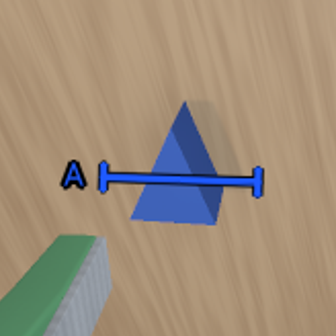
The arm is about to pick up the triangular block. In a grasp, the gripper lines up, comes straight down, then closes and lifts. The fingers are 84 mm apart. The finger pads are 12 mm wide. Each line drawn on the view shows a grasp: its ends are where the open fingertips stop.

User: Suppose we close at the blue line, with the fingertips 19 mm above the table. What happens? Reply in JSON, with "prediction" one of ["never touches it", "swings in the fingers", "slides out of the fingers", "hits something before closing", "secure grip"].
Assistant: {"prediction": "secure grip"}
